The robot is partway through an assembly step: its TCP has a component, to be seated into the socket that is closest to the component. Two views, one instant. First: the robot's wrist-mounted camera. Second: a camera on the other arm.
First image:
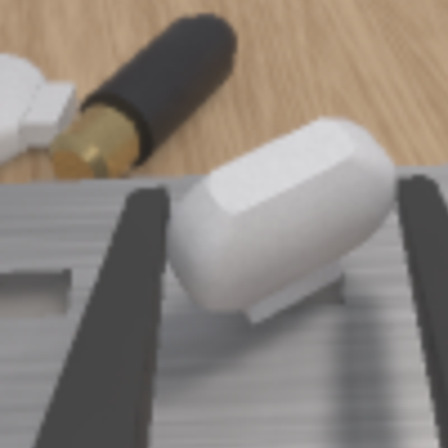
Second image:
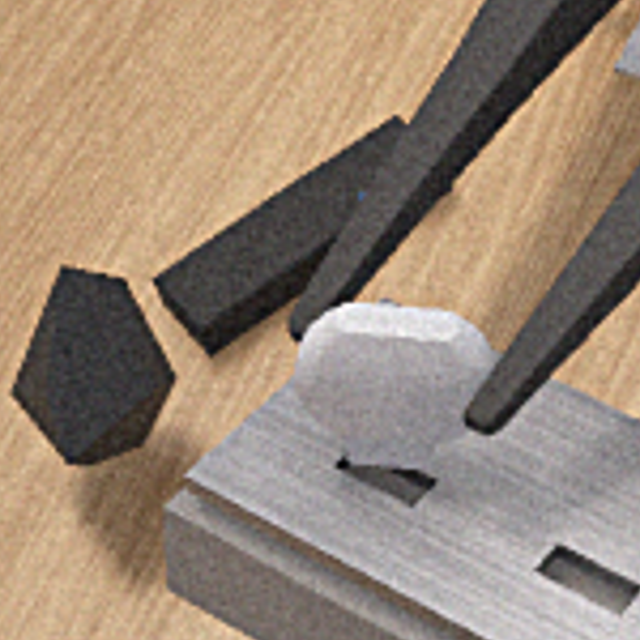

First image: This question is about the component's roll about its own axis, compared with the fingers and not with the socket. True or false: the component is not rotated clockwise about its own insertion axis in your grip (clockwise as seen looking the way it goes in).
True
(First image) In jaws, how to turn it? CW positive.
+29°
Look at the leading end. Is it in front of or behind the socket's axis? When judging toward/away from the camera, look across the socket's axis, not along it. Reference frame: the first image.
In front
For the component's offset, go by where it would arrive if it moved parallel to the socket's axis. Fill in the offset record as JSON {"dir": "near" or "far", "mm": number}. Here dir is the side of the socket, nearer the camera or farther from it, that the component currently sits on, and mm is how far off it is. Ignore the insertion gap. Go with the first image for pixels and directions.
{"dir": "near", "mm": 2.1}
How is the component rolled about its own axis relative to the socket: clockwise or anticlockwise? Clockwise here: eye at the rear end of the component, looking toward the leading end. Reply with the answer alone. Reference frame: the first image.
Anticlockwise
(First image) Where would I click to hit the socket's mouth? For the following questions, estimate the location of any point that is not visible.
x=286, y=283
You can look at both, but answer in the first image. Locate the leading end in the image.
x=286, y=286
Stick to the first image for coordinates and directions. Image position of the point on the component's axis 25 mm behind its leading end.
x=282, y=183
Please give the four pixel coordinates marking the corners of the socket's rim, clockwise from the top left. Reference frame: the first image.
x=230, y=262, x=340, y=257, x=344, y=304, x=230, y=308
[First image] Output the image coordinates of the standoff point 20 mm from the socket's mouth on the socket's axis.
x=283, y=203
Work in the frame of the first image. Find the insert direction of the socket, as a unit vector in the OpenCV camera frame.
[0.03, 0.70, 0.71]
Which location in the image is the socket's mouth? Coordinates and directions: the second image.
x=385, y=473
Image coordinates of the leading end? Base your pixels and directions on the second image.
x=393, y=455
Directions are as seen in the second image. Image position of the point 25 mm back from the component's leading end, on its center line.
x=396, y=341
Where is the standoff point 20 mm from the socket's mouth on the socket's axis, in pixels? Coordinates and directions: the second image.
x=387, y=383
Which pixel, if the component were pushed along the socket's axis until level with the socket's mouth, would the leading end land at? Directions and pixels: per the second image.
x=393, y=466
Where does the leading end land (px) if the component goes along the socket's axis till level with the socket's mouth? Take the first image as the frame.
x=287, y=295
